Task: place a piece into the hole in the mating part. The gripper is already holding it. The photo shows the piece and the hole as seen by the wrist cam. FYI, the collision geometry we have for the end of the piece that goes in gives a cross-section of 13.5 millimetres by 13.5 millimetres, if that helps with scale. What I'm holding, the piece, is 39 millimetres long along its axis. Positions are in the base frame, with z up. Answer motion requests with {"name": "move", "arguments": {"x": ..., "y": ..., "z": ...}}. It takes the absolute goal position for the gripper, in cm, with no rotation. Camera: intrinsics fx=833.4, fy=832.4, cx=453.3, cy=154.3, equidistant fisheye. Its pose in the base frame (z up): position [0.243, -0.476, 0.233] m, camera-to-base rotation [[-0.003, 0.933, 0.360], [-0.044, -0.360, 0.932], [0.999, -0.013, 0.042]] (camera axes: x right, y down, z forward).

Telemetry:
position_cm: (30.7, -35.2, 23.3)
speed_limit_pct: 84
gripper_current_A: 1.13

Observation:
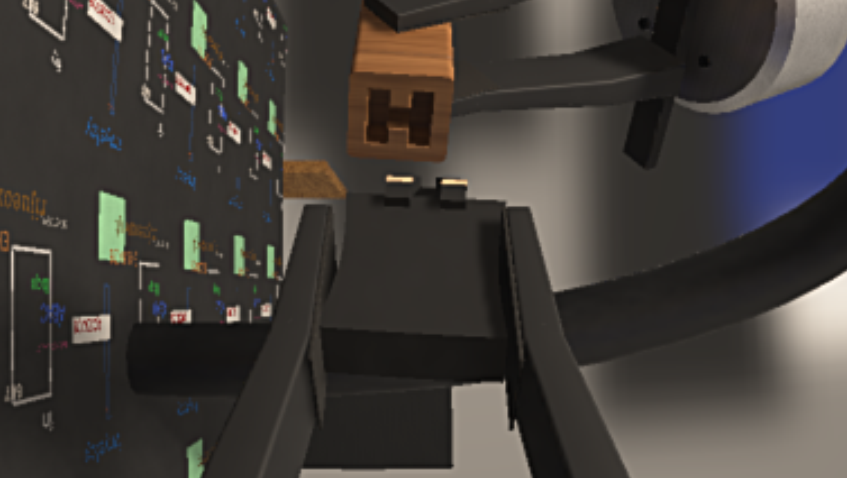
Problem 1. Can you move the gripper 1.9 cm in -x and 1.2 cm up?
{"name": "move", "arguments": {"x": 28.8, "y": -35.2, "z": 24.5}}

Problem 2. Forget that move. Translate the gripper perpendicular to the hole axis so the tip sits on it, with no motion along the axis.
{"name": "move", "arguments": {"x": 31.2, "y": -35.1, "z": 22.7}}
